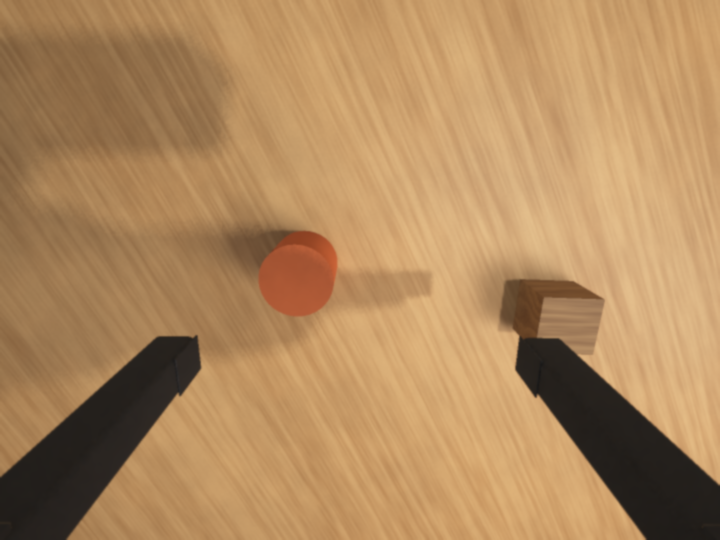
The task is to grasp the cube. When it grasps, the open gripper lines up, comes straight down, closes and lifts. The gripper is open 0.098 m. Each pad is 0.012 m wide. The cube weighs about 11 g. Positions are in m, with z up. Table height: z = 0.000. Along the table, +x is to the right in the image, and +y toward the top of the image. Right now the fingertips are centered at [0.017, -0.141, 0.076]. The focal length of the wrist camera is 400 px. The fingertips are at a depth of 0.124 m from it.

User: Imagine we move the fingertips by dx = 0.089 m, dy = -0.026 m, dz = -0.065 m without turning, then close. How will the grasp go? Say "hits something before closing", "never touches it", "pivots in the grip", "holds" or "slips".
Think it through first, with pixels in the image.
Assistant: Open fingertips: [441, 336] and [644, 336]
Their height above the table: 0.011 m
Way in: clear.
The fingers overlap it by 0.015 m from their tips.
Width at the pads: 0.026 m
Once gripped, the pads press on it head-on.
Weight: about 11 g
Center of mass: [554, 315], 0.012 m horizontally from the middle of where it's gripped
The pads can hold that.
Answer: holds
